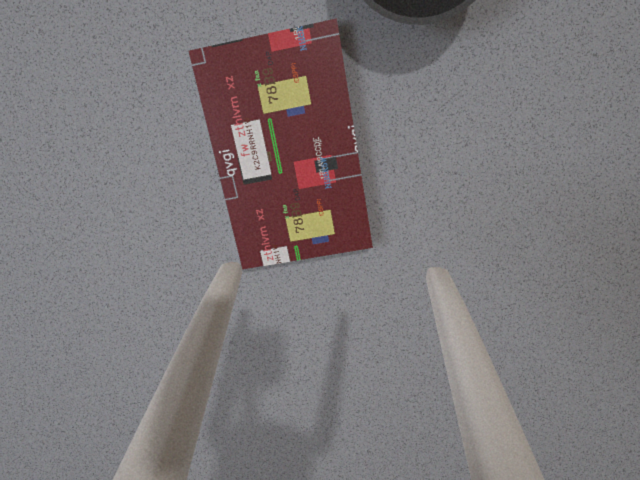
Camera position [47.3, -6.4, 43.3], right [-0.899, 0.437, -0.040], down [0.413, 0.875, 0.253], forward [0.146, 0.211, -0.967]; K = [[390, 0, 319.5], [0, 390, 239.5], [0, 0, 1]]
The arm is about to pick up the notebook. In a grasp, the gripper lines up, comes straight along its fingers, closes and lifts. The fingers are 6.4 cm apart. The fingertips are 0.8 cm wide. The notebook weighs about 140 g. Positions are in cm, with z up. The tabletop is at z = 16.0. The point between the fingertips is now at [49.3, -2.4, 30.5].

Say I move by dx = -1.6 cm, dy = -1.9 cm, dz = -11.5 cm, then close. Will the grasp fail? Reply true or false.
true

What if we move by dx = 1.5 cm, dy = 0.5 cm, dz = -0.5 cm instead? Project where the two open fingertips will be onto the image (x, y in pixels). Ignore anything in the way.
[214, 292] and [388, 297]

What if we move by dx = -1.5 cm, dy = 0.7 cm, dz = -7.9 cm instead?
[305, 221] and [424, 224]

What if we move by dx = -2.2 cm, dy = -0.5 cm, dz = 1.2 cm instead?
[284, 238] and [496, 243]

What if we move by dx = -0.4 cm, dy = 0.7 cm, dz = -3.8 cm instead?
[276, 250] and [421, 254]
